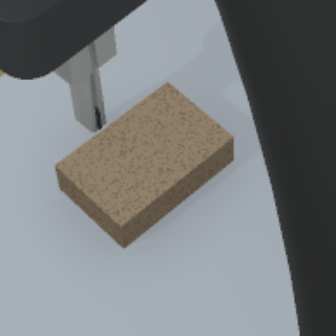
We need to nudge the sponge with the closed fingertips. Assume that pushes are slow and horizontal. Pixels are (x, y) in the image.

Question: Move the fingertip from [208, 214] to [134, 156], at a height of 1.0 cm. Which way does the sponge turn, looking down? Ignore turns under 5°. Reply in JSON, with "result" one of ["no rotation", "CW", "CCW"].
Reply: {"result": "no rotation"}
